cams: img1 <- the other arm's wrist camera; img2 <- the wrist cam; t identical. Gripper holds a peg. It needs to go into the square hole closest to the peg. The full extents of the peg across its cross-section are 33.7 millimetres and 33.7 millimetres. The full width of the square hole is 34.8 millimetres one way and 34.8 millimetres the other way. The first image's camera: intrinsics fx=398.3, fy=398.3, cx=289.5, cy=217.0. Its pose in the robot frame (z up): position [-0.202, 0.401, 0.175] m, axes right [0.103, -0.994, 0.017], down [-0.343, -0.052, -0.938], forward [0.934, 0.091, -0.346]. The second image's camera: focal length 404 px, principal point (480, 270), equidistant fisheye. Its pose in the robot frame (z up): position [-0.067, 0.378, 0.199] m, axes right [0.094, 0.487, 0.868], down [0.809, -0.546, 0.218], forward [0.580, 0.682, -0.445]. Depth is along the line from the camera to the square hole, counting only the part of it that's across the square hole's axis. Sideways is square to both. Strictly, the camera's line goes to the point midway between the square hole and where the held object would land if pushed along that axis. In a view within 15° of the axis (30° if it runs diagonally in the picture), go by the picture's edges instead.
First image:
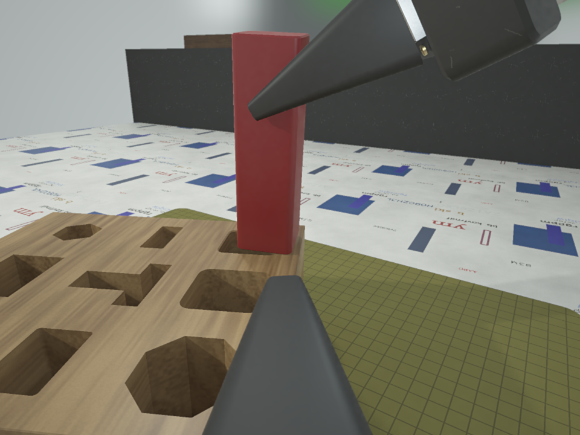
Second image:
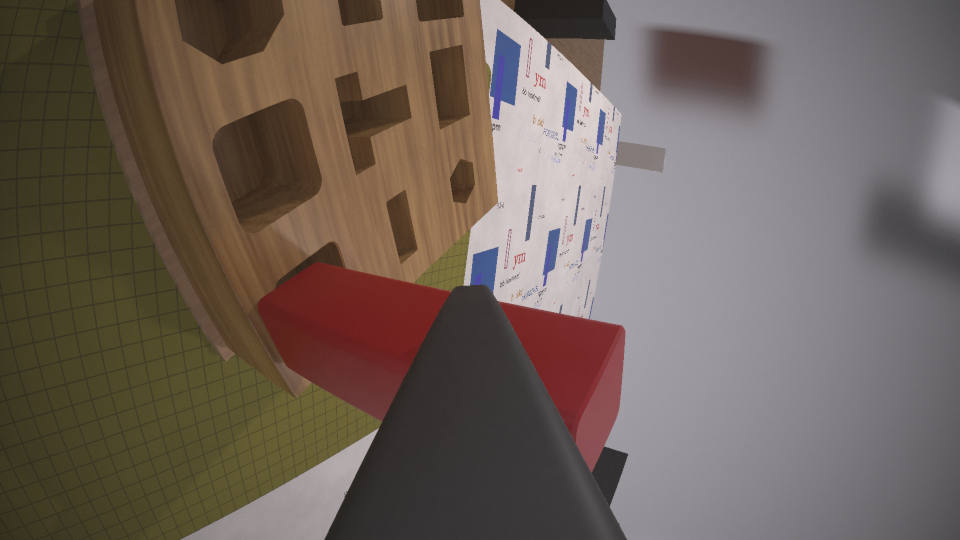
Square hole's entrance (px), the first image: (251, 241)
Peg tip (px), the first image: (269, 238)
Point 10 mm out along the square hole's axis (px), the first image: (250, 227)
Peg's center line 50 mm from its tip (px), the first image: (270, 163)
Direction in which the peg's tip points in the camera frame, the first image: [-0.04, 0.89, 0.46]
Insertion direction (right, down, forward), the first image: [-0.02, 0.94, 0.35]
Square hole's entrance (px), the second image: (318, 295)
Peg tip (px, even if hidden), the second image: (303, 315)
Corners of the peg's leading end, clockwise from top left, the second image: (255, 303), (319, 261), (344, 325), (289, 369)
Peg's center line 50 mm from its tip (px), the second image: (389, 349)
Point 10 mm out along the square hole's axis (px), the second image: (334, 302)
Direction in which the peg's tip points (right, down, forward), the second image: [-0.83, -0.14, 0.53]
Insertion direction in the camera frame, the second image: [-0.87, -0.22, 0.45]
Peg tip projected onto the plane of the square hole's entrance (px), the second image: (299, 313)
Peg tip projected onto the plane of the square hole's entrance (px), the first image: (269, 242)

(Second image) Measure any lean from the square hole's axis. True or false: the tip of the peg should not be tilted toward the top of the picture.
False

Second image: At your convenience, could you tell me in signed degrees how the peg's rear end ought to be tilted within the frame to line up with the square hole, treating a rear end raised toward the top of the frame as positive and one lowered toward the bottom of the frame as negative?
-2°

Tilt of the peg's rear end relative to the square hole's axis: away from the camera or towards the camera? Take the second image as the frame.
Towards

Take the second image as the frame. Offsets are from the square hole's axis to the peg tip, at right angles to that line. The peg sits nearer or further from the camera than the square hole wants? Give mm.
Nearer, 6.0 mm.

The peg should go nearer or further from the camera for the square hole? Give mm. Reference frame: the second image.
Further, 6.0 mm.

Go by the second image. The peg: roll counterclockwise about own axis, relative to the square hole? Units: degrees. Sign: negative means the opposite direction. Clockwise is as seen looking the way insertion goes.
-4

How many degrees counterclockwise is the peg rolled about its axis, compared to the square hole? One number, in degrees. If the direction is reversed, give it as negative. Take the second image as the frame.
-4
